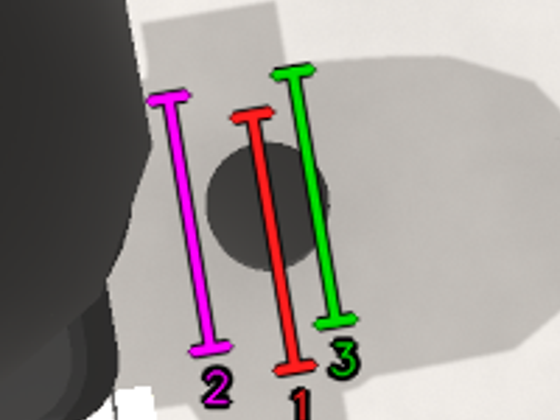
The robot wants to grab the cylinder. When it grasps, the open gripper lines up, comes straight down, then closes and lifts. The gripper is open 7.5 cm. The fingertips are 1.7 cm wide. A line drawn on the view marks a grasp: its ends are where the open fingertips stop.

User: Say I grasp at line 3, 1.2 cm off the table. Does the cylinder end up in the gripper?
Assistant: Yes
